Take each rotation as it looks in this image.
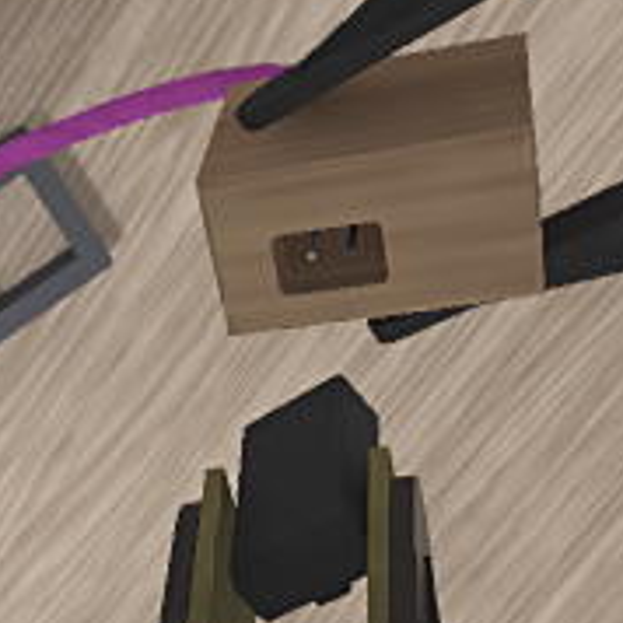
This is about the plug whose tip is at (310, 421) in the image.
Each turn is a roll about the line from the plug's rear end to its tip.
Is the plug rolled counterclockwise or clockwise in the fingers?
Counterclockwise
